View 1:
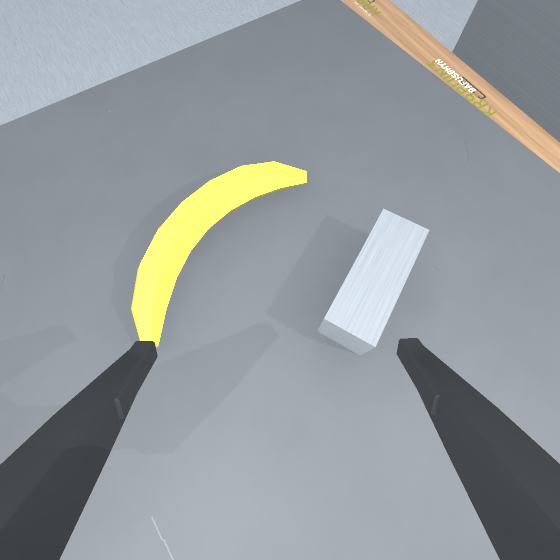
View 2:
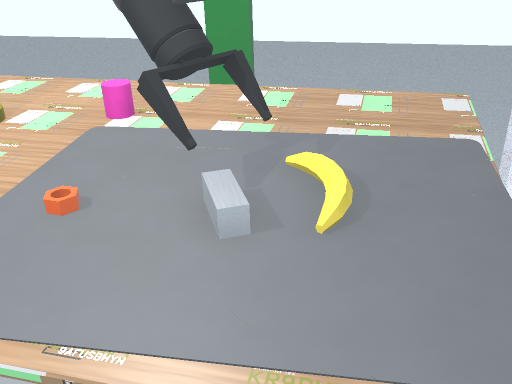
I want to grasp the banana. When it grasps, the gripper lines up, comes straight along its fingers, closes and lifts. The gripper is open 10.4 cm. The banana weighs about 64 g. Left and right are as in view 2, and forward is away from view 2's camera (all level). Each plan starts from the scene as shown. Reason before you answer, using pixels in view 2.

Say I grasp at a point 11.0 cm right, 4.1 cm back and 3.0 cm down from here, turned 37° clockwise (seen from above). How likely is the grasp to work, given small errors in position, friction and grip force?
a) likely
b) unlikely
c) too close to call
Open fingertips: (289, 175) and (387, 166)
Their height above the table: 3.0 cm
Way in: clear.
Between the pads: nothing. They close 0.6 cm short of it.
Answer: b

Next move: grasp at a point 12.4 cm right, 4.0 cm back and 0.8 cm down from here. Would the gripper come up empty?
Open fingertips: (321, 167) and (380, 136)
Their height above the table: 5.2 cm
Way in: clear.
Between the pads: nothing. They close 3.7 cm to the side of it.
Answer: Yes

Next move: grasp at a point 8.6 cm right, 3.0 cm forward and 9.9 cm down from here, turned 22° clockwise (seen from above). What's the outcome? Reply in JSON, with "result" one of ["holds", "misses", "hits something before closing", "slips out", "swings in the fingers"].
Open fingertips: (270, 207) and (344, 188)
Their height above the table: -3.8 cm
Way in: a finger hits the table at (328, 148).
Answer: {"result": "hits something before closing"}
